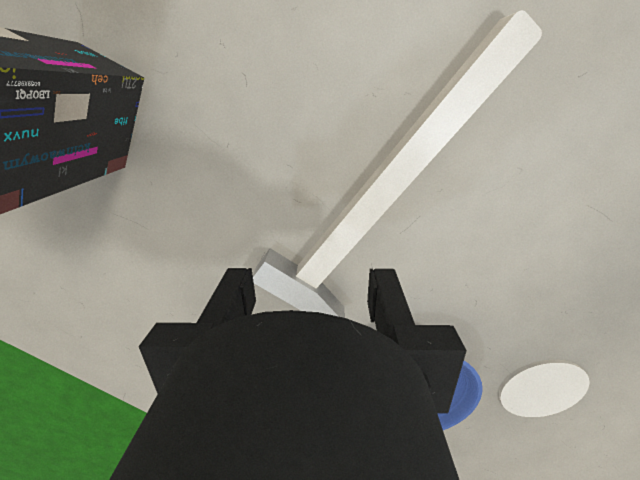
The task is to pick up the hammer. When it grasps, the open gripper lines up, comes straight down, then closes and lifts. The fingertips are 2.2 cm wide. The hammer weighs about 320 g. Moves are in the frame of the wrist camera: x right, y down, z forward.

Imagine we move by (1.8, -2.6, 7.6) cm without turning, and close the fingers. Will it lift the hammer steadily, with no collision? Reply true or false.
true

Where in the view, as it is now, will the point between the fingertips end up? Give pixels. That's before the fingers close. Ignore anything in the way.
(336, 238)

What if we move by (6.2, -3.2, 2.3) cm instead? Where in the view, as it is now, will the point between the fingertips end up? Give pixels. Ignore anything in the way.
(411, 227)

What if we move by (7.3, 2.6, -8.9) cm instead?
(605, 449)
